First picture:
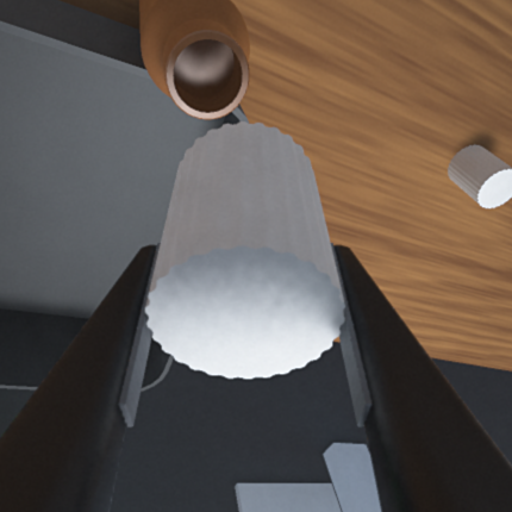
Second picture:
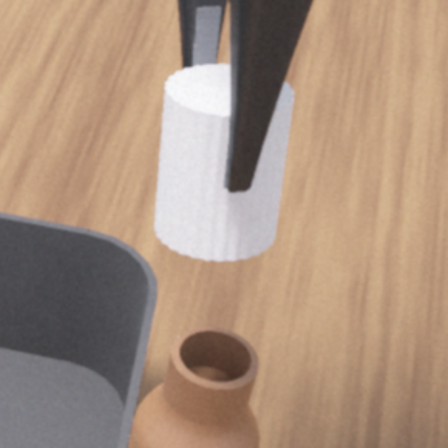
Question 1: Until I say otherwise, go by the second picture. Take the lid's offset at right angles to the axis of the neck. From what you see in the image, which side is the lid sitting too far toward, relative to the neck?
The left

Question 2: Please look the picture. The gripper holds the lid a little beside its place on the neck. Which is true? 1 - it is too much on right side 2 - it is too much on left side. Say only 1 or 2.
2

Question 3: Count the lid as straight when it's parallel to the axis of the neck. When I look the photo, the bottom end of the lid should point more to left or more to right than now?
left

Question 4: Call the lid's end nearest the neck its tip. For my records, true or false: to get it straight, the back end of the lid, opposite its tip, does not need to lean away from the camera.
True

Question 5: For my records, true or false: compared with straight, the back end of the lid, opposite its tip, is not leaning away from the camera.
False

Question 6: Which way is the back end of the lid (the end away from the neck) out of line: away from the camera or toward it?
Away from the camera

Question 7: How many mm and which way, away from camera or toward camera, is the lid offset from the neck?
4.3 mm toward the camera.

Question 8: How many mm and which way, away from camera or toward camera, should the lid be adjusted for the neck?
4.3 mm away from the camera.
